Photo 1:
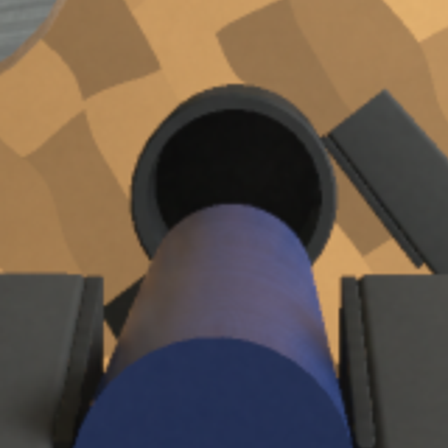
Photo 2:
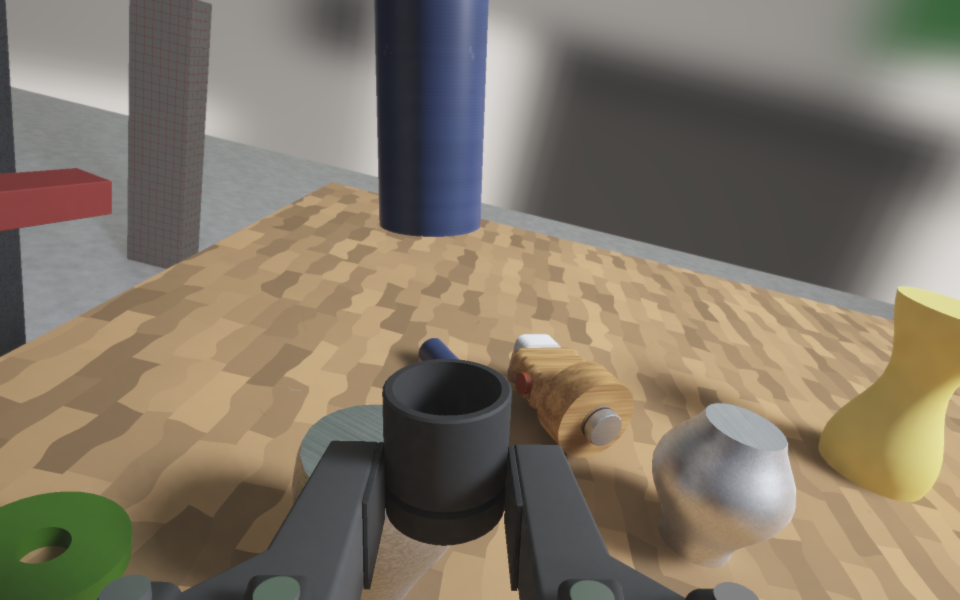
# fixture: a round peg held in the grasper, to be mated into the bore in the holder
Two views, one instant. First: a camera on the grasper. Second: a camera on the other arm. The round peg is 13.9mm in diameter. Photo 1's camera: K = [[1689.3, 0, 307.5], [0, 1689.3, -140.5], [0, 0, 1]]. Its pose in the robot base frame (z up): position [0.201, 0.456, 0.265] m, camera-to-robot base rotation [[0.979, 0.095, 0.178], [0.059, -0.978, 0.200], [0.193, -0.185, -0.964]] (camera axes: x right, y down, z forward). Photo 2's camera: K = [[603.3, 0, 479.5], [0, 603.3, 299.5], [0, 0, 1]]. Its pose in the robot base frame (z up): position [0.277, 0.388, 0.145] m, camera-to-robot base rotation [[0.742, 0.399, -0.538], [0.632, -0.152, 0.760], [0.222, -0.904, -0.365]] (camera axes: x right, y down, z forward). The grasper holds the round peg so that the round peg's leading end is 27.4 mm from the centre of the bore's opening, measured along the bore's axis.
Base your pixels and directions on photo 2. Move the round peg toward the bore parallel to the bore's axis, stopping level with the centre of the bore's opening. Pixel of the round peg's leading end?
[429, 397]
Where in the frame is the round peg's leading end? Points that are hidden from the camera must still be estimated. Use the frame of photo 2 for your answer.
[430, 223]
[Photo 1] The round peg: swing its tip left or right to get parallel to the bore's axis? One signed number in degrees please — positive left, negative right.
0.0
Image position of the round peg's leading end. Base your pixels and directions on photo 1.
[230, 289]
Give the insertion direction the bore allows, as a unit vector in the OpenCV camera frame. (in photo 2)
[-0.04, 0.93, 0.35]
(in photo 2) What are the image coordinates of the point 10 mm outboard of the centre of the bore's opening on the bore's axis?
[448, 329]
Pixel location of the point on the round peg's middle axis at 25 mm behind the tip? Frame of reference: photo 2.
[431, 25]
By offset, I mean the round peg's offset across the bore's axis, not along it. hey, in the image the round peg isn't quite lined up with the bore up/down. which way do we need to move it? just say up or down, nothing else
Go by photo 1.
up
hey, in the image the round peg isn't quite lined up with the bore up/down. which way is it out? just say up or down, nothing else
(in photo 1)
down
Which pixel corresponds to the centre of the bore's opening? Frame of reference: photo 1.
[233, 197]
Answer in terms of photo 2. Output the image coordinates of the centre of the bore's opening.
[447, 386]
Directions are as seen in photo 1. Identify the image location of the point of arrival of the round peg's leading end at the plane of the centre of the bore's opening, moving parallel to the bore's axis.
[234, 245]
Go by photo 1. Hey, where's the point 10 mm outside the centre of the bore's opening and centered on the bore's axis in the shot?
[232, 209]
